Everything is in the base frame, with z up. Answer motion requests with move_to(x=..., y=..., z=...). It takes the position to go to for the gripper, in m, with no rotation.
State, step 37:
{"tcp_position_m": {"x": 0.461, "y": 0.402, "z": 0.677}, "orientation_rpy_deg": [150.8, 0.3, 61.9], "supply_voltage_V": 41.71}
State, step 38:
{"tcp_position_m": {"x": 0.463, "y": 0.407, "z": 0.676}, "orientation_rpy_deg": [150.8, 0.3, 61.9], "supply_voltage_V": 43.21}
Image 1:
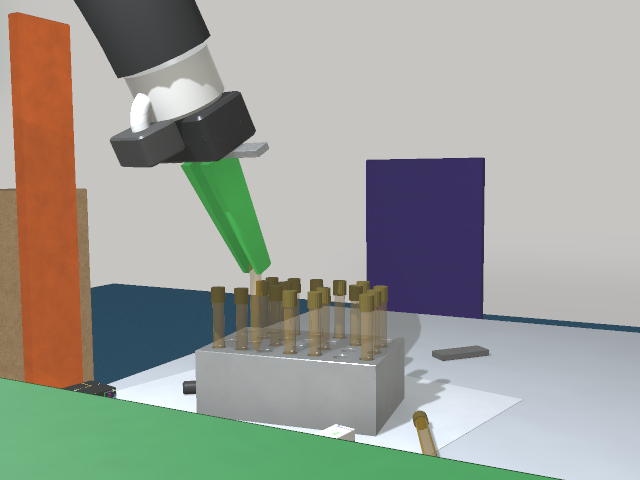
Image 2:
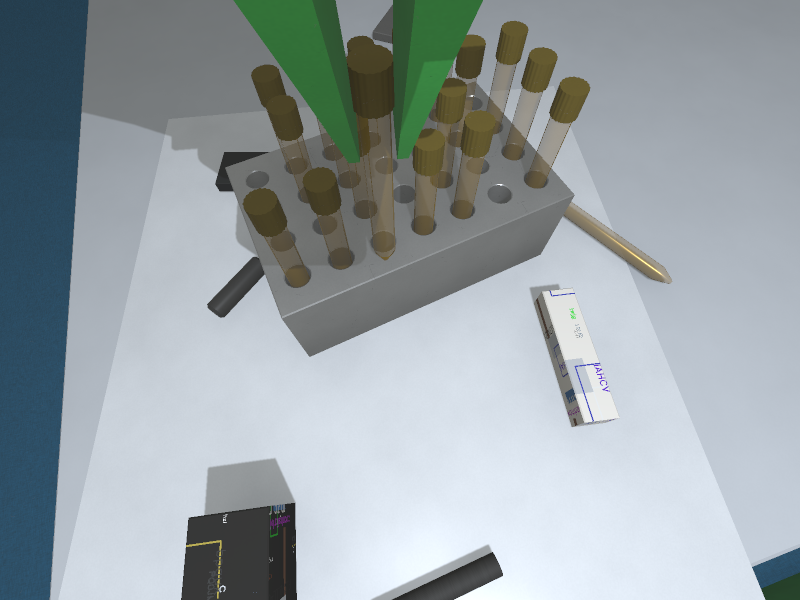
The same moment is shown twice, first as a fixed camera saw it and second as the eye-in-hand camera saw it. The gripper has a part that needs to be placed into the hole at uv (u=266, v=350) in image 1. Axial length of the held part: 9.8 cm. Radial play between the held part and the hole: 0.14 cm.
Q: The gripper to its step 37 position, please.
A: move_to(x=0.461, y=0.402, z=0.677)

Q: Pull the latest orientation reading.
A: [150.8, 0.3, 61.9]

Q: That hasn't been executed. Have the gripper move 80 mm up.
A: move_to(x=0.463, y=0.407, z=0.756)
